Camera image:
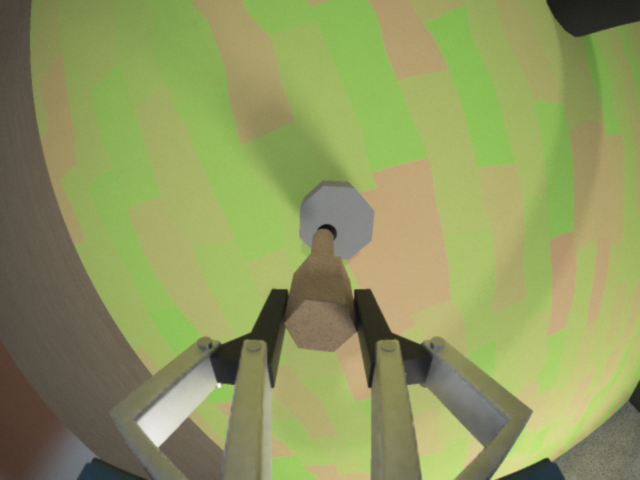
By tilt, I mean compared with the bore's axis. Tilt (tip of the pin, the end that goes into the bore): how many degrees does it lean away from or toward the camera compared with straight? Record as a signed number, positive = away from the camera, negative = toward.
-4°

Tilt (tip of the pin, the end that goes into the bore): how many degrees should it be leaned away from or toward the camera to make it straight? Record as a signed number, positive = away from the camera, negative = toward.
4°

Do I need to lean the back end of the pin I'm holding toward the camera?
Yes.

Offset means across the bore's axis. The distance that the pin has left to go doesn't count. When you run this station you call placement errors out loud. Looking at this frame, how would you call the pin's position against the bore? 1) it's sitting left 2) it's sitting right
1

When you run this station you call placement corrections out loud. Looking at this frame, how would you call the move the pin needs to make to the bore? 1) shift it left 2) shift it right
2
